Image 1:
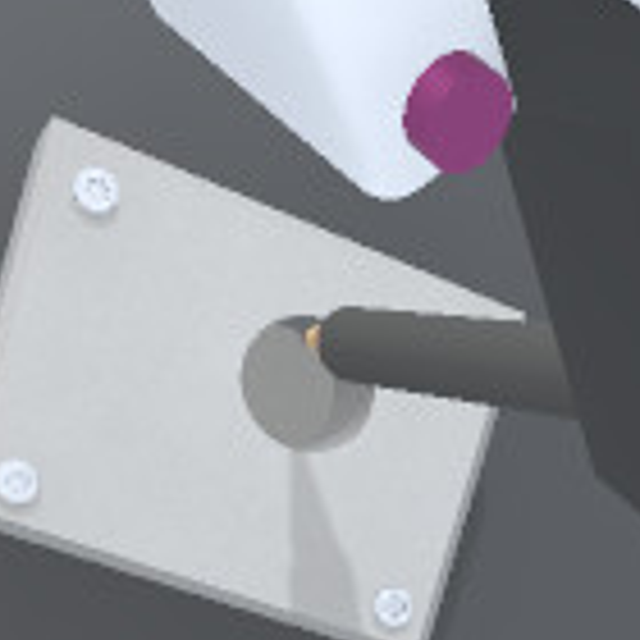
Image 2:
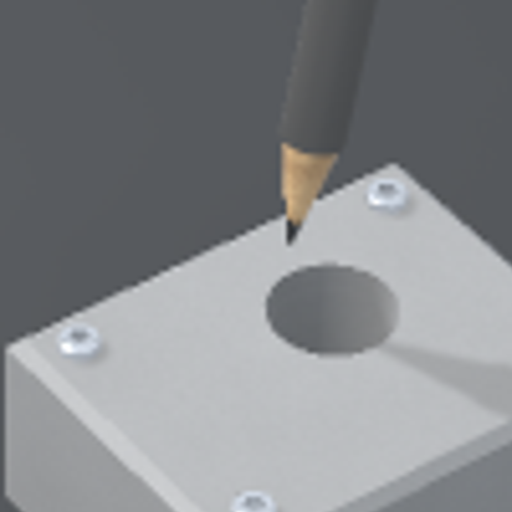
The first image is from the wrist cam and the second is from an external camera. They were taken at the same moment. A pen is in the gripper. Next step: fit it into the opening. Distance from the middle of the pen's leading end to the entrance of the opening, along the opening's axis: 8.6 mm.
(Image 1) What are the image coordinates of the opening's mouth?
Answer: (308, 384)
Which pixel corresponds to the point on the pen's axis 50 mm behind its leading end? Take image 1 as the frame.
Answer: (505, 364)
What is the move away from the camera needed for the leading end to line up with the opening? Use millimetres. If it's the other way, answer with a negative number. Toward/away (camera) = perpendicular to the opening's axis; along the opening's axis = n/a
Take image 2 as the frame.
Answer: -0.7
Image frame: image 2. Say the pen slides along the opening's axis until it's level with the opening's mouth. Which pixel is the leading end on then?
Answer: (287, 303)
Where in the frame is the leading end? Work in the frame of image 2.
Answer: (290, 242)
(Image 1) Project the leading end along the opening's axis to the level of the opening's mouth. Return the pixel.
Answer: (287, 340)
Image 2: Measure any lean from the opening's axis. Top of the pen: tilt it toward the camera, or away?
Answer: Toward
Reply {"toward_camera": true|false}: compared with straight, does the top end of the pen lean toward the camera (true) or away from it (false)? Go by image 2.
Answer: {"toward_camera": false}
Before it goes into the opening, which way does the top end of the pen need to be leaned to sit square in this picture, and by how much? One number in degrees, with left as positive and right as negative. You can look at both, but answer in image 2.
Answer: 8°
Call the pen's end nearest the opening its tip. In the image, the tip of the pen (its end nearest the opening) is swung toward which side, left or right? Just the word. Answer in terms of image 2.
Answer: left
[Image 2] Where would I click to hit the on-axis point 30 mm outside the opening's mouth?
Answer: (343, 93)
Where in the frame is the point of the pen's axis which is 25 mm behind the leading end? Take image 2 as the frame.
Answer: (331, 50)
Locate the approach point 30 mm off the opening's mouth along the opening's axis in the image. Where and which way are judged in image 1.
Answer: (369, 380)
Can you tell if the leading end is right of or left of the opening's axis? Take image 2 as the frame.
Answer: Left
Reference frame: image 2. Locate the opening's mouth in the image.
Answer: (332, 309)
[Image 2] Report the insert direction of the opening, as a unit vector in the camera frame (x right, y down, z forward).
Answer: [0.00, 0.79, 0.62]
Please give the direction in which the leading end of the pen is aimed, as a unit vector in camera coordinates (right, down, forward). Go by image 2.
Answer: [-0.15, 0.82, 0.55]
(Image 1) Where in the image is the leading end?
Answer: (303, 338)
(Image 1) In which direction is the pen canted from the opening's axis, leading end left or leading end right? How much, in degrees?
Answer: Left, 8°
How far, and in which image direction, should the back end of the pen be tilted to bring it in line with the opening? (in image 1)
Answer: 8° to the left
